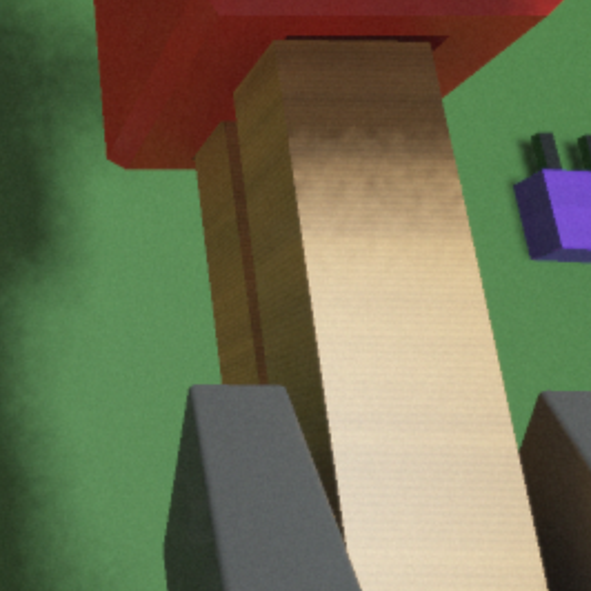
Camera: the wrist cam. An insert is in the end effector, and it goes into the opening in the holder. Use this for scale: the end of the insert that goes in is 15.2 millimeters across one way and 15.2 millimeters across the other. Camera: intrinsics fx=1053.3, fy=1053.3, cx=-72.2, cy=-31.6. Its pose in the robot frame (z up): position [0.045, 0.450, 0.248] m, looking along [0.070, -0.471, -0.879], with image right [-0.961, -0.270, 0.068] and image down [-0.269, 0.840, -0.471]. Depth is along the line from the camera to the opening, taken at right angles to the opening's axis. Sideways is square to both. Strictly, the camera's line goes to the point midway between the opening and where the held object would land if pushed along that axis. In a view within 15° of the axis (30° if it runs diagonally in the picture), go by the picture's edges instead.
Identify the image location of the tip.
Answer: (325, 69)
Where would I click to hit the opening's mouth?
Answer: (340, 65)
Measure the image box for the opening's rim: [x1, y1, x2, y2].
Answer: [243, 35, 451, 92]
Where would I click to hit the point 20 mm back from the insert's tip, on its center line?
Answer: (357, 264)
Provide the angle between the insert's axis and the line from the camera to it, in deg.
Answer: 69.8
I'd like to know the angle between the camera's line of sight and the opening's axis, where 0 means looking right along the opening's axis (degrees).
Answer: 69.9
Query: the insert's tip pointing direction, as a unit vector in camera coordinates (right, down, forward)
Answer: [0.02, -0.89, 0.45]
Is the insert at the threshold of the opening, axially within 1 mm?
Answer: Yes
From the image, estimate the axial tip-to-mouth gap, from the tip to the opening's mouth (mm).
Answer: 0.3
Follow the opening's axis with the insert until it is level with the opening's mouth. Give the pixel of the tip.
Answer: (324, 66)
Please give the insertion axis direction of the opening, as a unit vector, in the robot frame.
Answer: [0.27, -0.96, 0.02]
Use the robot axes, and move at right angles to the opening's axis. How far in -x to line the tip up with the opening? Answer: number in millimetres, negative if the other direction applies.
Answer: 1.5
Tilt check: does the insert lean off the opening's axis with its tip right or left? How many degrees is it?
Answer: 1.0° right
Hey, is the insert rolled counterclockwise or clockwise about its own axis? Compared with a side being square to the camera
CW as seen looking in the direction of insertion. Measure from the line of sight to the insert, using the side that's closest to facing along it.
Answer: Clockwise
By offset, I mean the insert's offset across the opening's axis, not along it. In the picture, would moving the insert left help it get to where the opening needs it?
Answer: No
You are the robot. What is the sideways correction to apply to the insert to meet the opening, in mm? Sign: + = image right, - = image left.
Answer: +1.5 mm
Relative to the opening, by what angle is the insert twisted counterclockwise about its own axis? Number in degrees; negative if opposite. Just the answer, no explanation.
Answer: -0.2
